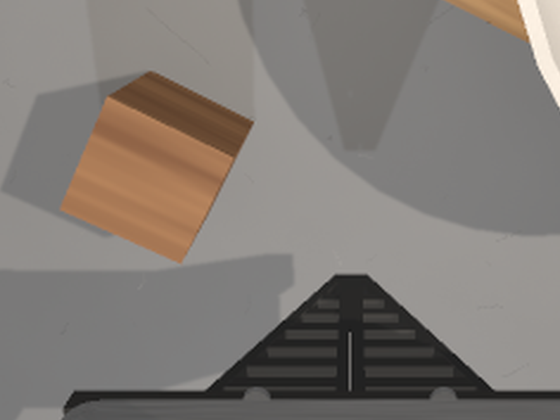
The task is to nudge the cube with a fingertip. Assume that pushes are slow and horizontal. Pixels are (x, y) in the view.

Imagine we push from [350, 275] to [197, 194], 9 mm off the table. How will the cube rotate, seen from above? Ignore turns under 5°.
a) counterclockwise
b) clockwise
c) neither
b
